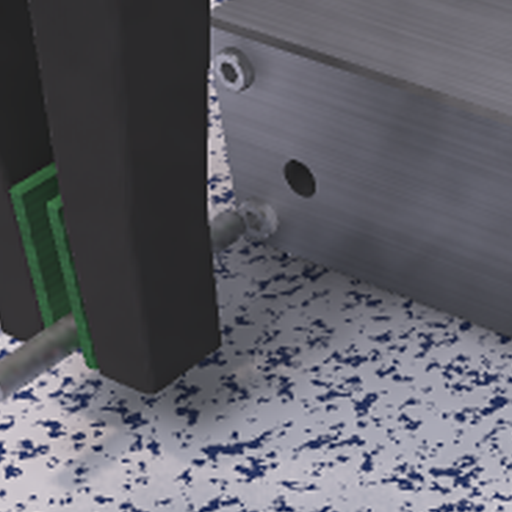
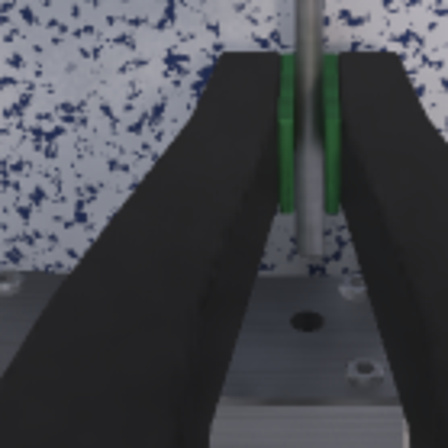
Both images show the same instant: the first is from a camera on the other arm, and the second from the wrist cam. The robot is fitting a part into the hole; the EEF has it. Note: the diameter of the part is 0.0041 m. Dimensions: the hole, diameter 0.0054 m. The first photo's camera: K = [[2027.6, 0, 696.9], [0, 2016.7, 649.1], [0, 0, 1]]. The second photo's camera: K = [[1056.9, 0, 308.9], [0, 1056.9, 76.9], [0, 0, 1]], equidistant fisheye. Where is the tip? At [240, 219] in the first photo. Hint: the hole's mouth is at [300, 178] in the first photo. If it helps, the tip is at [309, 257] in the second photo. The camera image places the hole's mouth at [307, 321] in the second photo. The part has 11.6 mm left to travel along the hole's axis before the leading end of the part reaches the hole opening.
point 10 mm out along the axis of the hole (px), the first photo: [249, 213]
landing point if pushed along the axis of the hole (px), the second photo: [309, 320]
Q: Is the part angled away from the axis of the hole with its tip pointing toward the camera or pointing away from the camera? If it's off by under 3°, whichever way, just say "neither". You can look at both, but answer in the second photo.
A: neither
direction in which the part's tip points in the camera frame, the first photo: [0.52, -0.58, 0.62]
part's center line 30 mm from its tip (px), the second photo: [309, 68]
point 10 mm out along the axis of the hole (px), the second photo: [307, 266]
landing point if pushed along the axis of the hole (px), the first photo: [298, 179]
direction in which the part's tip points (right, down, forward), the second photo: [0.00, 0.92, 0.38]
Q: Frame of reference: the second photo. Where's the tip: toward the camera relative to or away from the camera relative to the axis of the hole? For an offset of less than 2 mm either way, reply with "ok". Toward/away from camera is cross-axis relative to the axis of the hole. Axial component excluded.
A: ok
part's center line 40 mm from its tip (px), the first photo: [10, 373]
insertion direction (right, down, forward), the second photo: [0.00, 0.92, 0.38]
